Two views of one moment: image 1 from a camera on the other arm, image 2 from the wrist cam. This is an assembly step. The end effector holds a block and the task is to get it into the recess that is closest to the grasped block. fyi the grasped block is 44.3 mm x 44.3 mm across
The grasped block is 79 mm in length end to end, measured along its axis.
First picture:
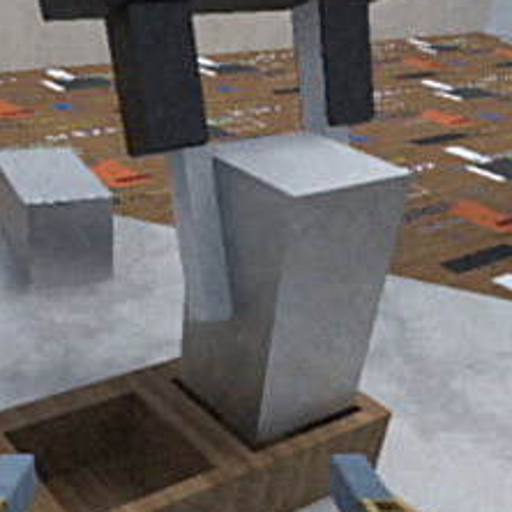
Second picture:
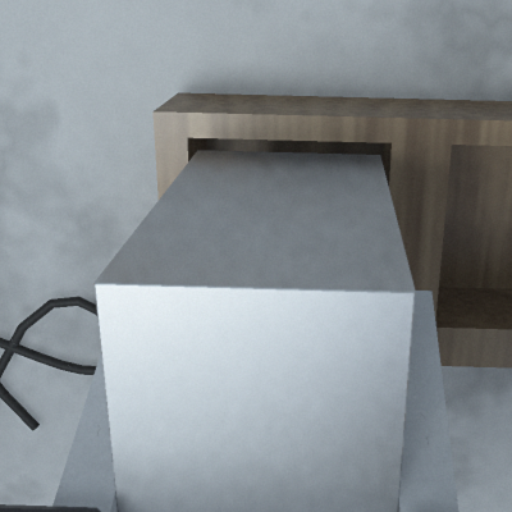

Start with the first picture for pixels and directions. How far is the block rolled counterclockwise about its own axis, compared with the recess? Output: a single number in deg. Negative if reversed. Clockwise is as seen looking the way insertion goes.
0
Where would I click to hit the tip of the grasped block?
[265, 392]
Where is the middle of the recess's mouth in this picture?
[264, 394]
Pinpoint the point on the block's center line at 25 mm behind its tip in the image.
[275, 329]
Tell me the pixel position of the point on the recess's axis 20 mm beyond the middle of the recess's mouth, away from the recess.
[272, 345]
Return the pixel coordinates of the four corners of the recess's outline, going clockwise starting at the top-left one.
[168, 380], [274, 346], [364, 410], [253, 453]
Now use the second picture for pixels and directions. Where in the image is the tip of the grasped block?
[288, 237]
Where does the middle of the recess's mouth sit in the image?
[288, 236]
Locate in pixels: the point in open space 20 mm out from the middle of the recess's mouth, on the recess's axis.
[283, 266]
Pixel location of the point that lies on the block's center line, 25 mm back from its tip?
[281, 277]
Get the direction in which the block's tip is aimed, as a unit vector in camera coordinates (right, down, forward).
[0.02, -0.36, 0.93]
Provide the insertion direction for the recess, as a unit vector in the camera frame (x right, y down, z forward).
[0.02, -0.36, 0.93]
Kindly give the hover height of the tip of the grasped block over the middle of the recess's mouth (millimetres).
1.0
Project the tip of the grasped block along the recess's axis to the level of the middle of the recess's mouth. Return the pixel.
[288, 236]
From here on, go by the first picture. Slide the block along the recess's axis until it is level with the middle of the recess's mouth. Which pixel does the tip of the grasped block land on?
[264, 394]
